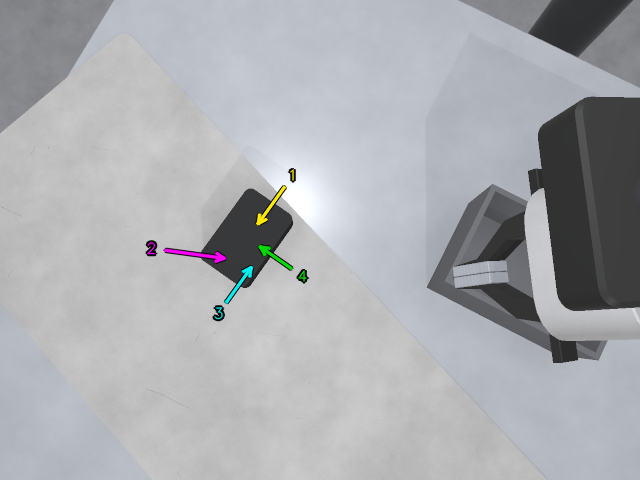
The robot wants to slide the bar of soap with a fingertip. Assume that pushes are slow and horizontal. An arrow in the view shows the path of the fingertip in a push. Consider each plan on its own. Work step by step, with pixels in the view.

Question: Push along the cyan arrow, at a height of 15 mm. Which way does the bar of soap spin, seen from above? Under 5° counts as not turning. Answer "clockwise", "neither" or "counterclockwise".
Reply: Center of mass: [247, 238]
Path: [226, 302] to [251, 267]
Looking along the push, its line passes 18 mm right of the center of mass.
Pushing on the right turns it counterclockwise.
Answer: counterclockwise

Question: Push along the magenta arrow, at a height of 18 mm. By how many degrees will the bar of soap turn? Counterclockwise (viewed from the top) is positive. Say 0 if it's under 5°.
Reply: Center of mass: [247, 238]
Path: [165, 250] to [224, 258]
Looking along the push, its line passes 21 mm right of the center of mass.
Pushing on the right turns it counterclockwise.
Answer: 22
